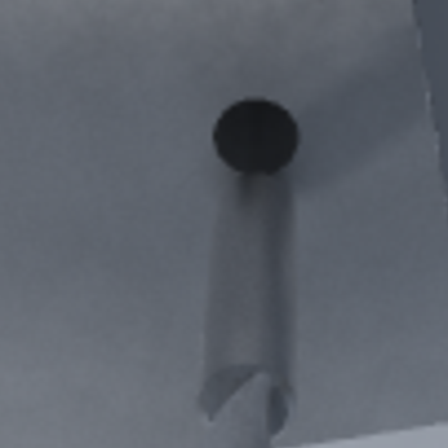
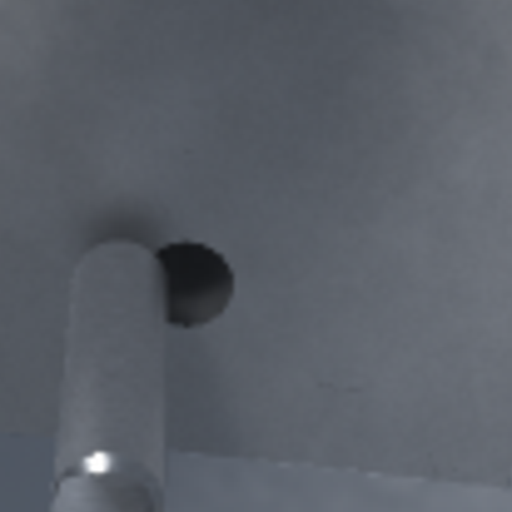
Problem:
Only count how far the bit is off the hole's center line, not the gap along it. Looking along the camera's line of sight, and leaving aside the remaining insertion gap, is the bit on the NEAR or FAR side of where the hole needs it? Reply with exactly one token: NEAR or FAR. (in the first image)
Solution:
FAR

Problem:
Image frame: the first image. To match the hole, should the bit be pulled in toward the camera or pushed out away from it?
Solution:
Pulled in
